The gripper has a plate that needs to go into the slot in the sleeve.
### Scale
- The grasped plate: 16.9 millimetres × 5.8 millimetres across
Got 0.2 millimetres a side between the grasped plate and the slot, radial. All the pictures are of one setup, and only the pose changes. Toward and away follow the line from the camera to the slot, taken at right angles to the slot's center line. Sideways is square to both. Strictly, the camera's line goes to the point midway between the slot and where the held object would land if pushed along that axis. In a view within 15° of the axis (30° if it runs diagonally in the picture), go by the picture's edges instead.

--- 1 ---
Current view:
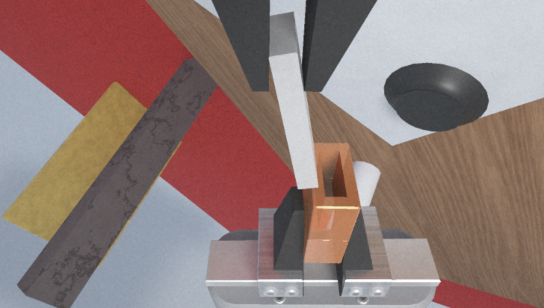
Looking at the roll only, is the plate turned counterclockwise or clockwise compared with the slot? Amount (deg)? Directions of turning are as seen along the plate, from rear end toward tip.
0°
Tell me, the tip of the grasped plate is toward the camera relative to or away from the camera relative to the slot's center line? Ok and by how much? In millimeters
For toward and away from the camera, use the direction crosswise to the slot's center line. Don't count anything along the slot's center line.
0.0 mm
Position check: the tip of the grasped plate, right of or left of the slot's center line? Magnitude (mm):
8.1 mm left
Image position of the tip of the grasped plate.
[306, 165]
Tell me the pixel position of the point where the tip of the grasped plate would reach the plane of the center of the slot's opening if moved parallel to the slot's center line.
[306, 167]

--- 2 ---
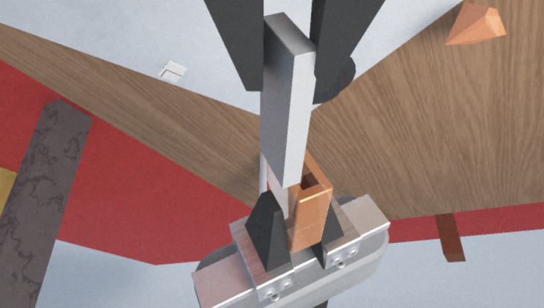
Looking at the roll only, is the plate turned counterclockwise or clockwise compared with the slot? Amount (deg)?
1° clockwise
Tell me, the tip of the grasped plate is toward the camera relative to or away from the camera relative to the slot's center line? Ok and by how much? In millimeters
8.0 mm toward
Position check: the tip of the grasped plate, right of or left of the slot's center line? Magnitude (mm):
6.4 mm left
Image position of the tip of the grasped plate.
[279, 165]
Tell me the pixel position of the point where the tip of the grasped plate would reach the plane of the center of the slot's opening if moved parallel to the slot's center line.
[278, 185]

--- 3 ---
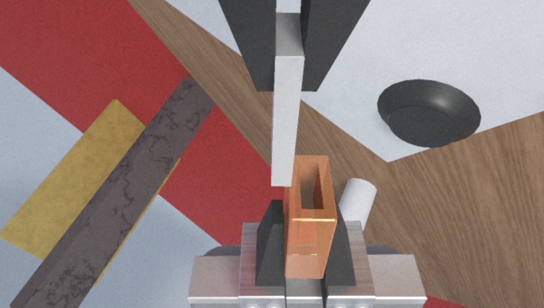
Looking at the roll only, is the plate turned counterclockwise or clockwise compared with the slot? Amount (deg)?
0°
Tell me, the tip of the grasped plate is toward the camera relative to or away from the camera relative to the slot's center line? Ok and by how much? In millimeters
5.3 mm away
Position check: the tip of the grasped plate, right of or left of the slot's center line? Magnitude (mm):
9.6 mm left
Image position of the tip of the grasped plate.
[280, 163]
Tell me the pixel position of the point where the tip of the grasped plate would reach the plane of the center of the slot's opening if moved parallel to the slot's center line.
[280, 167]

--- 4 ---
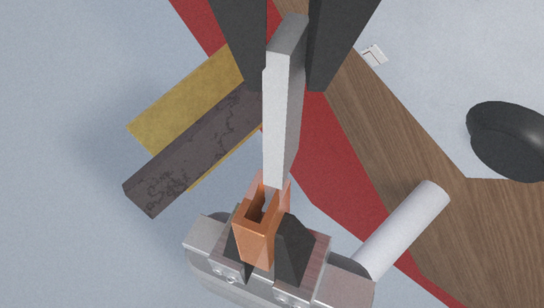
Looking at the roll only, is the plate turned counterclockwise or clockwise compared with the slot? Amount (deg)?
4° counterclockwise
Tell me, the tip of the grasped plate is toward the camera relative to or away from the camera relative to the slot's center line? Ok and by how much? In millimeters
1.0 mm toward
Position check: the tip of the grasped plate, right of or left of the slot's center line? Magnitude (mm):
7.1 mm right
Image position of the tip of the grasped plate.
[281, 165]
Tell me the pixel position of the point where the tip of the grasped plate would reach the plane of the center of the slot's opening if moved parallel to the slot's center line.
[281, 201]

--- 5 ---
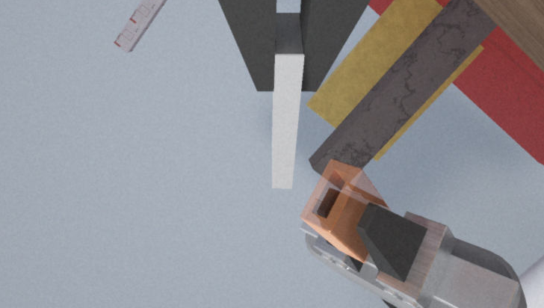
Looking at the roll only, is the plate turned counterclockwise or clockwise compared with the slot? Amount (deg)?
36° counterclockwise
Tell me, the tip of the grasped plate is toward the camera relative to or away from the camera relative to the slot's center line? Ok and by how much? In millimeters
3.8 mm away
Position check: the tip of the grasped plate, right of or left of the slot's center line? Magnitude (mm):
5.3 mm left
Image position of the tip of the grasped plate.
[281, 165]
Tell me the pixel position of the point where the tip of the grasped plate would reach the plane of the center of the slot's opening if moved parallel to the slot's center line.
[313, 197]

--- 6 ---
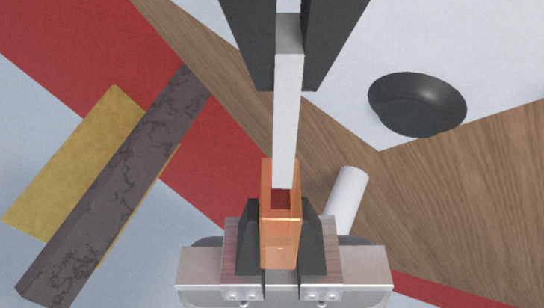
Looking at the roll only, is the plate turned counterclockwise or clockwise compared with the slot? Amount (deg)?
0°
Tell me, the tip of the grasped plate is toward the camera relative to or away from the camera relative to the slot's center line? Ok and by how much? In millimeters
0.0 mm
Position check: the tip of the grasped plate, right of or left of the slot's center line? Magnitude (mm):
0.0 mm
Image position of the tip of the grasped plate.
[281, 165]
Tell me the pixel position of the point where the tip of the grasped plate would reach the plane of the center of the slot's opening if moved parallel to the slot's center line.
[280, 186]
